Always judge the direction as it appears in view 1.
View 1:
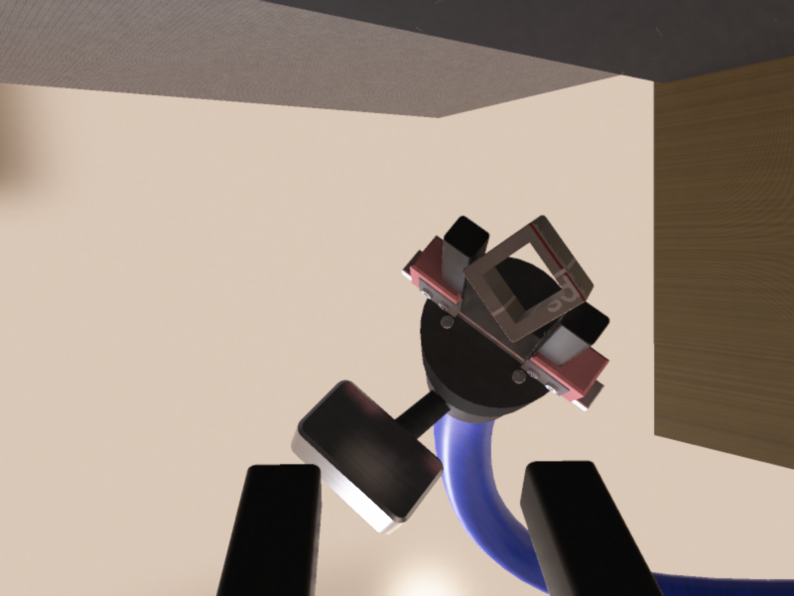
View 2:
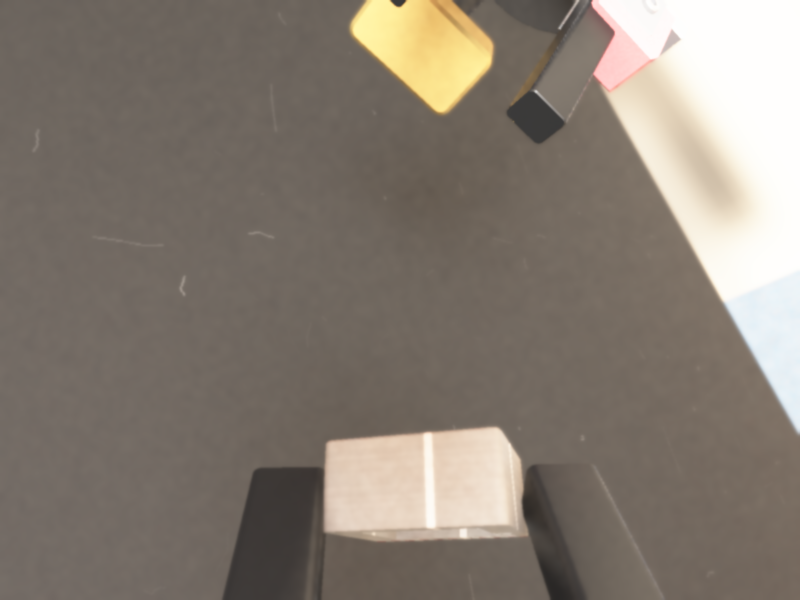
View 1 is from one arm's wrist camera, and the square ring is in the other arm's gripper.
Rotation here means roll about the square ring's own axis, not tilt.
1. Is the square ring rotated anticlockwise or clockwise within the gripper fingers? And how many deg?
21° clockwise
